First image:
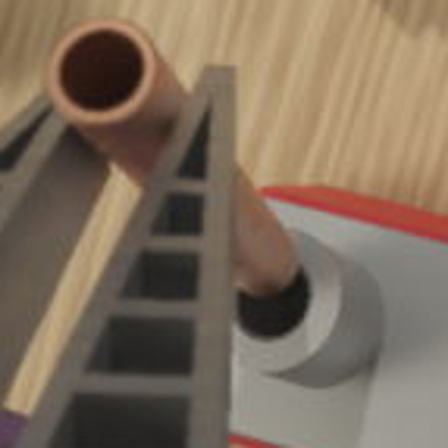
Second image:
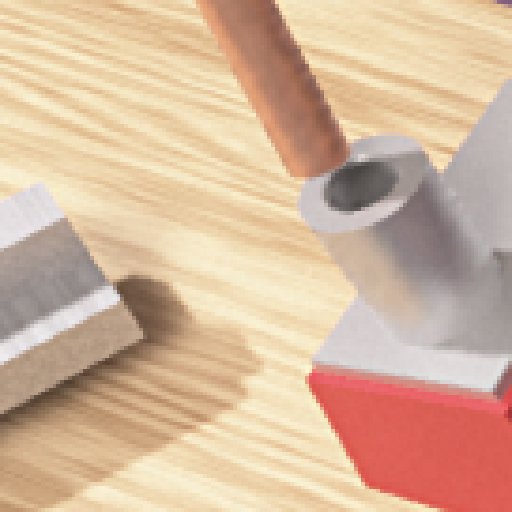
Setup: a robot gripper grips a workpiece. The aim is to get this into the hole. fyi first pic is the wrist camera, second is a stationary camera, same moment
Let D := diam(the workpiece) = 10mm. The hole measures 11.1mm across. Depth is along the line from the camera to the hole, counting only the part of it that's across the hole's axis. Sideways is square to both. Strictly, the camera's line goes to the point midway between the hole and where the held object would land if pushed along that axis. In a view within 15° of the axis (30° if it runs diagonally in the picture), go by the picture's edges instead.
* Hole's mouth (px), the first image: (271, 297)
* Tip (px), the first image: (264, 261)
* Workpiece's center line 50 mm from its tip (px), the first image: (208, 195)
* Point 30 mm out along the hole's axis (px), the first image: (201, 266)
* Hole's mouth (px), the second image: (362, 182)
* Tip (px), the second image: (319, 160)
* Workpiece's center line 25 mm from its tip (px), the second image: (243, 17)
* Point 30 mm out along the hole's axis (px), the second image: (258, 35)
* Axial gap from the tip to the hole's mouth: 5.1 mm
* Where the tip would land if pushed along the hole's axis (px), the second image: (336, 183)
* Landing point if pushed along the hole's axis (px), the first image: (275, 266)
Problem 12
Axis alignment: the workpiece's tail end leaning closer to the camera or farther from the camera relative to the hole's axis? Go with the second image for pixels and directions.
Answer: Farther
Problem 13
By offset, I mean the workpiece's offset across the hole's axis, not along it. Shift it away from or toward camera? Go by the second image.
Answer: Toward
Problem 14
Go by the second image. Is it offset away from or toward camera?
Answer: Away
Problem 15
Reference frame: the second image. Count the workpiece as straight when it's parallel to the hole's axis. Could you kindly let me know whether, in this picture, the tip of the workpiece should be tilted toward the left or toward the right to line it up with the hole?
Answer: The tip should be tilted toward the right.
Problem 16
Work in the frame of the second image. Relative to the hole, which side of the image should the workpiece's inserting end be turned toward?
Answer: Right
